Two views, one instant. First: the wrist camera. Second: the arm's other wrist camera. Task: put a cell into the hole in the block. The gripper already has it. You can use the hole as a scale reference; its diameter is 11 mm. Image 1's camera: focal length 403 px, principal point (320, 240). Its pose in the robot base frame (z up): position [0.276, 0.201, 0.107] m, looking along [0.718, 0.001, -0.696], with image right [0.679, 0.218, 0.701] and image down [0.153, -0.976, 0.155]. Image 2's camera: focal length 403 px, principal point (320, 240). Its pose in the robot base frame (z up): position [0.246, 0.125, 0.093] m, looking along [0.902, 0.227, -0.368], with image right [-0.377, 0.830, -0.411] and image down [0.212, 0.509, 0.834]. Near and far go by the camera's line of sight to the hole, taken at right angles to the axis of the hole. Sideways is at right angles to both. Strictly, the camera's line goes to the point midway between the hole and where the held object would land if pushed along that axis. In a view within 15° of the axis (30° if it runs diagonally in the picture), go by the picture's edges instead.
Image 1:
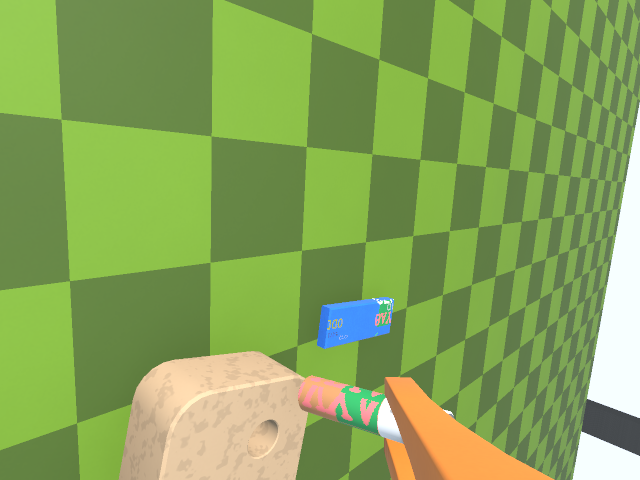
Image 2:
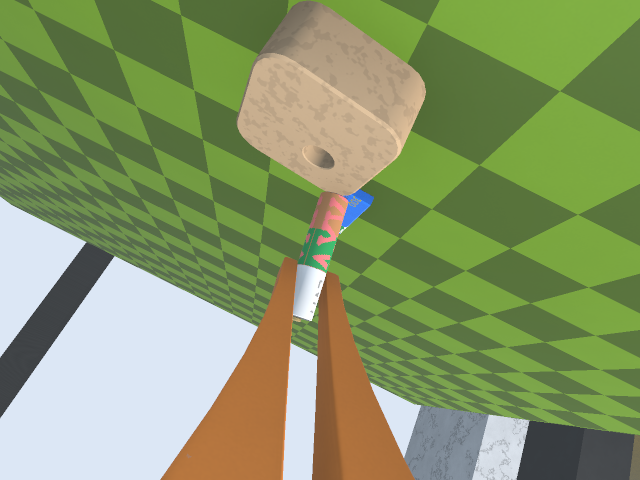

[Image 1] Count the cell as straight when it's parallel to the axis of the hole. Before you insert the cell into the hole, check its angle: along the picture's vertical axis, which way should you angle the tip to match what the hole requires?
Up
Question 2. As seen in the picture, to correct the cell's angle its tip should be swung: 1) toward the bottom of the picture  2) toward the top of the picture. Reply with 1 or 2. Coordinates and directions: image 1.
2
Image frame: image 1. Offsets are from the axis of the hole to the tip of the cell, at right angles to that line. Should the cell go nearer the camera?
Yes
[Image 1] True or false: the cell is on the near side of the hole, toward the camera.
False
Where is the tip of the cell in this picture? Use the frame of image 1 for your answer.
(308, 392)
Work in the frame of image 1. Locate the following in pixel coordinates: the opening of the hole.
(264, 439)
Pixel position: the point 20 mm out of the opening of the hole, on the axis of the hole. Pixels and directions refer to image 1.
(310, 477)
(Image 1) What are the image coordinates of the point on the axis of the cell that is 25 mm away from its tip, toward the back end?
(379, 414)
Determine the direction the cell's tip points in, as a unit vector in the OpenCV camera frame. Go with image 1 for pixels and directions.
[-0.79, 0.00, 0.61]
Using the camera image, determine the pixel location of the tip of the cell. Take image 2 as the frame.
(334, 197)
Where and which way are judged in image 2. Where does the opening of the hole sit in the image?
(318, 157)
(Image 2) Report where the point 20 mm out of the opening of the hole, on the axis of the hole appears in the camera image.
(291, 207)
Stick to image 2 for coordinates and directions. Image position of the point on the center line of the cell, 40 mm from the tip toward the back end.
(300, 305)
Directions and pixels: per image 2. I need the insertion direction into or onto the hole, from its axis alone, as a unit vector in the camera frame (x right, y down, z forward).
[0.41, -0.83, 0.37]
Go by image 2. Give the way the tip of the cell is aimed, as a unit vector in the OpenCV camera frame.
[0.30, -0.93, 0.23]
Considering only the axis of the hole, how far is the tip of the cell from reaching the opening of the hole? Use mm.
2.7 mm
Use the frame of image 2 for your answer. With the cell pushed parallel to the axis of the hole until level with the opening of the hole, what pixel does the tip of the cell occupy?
(337, 191)
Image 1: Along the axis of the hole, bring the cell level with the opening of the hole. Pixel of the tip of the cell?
(302, 389)
